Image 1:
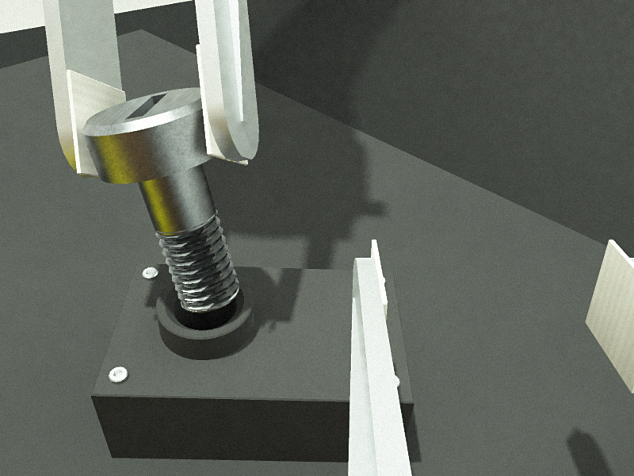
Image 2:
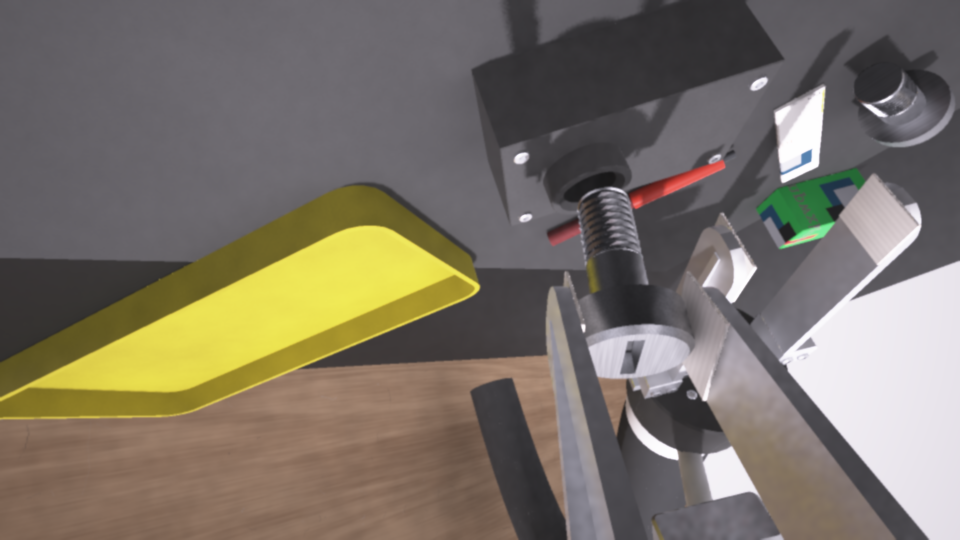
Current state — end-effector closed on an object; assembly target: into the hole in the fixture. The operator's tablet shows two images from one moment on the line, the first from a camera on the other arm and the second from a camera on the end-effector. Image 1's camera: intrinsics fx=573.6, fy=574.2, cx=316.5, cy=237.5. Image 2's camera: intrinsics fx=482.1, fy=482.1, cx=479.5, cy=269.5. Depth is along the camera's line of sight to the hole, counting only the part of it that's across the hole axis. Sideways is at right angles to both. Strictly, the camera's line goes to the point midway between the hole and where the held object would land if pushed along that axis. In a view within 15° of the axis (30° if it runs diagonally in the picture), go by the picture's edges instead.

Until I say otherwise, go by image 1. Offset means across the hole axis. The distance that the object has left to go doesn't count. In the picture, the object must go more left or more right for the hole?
More left
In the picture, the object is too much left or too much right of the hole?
Too much right
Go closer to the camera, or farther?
Farther.
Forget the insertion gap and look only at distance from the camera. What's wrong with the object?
Too close to the camera.
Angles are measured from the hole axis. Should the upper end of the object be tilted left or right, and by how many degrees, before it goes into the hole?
Right, 11 degrees
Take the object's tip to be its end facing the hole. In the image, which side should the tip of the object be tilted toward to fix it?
Left
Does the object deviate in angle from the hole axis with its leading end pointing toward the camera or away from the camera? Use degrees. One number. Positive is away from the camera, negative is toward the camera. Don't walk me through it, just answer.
-16
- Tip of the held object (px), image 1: (211, 296)
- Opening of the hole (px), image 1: (204, 301)
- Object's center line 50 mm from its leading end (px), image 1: (149, 110)
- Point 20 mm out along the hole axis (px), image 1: (198, 244)
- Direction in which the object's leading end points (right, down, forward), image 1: [0.20, 0.88, 0.44]
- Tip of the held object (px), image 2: (602, 202)
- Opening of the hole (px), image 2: (592, 192)
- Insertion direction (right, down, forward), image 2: [-0.27, -0.89, 0.37]
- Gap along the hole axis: 4 mm
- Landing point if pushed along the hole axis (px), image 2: (598, 193)
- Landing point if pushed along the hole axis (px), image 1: (212, 306)
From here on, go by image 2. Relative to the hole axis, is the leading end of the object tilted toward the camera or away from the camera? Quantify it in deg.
Away, 17°
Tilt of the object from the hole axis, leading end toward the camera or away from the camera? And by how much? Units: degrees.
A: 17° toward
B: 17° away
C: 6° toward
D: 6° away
B
